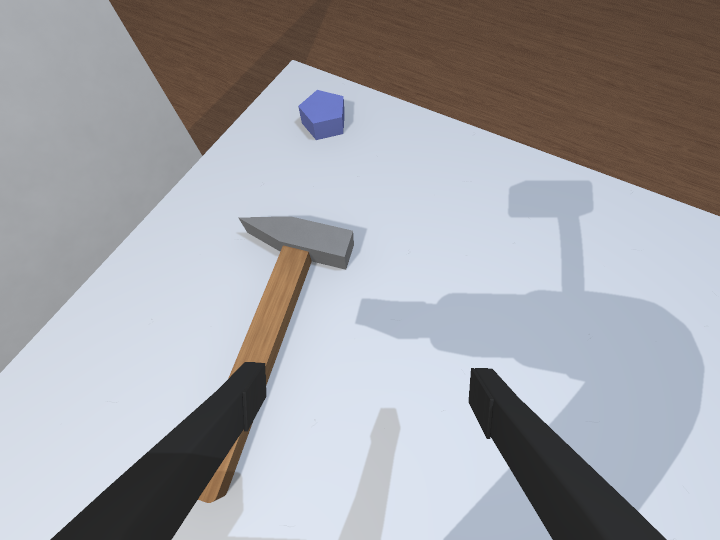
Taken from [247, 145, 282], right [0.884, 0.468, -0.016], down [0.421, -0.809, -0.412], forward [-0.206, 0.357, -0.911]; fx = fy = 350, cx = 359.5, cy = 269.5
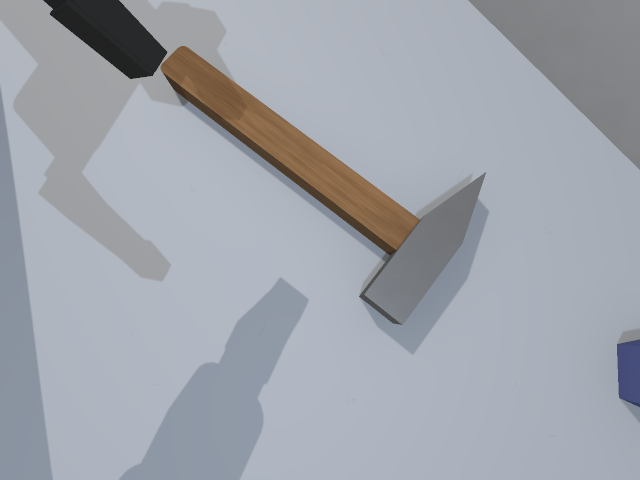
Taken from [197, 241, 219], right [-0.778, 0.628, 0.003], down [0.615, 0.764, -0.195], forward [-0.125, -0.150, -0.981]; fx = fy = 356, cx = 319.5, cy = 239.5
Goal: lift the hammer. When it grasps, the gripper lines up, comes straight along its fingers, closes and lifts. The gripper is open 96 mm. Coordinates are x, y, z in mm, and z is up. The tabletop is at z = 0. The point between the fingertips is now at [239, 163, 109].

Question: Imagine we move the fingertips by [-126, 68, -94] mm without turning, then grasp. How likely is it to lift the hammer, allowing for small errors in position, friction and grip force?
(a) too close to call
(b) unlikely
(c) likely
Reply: b

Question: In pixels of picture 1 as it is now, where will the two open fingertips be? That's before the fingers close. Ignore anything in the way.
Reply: [218, 250] and [329, 252]

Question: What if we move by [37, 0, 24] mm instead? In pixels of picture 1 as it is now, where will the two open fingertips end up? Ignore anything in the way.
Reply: [329, 417] and [577, 424]

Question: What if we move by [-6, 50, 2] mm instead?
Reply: [309, 285] and [494, 289]

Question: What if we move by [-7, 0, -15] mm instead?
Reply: [262, 376] and [448, 381]

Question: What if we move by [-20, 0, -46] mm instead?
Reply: [258, 372] and [416, 377]
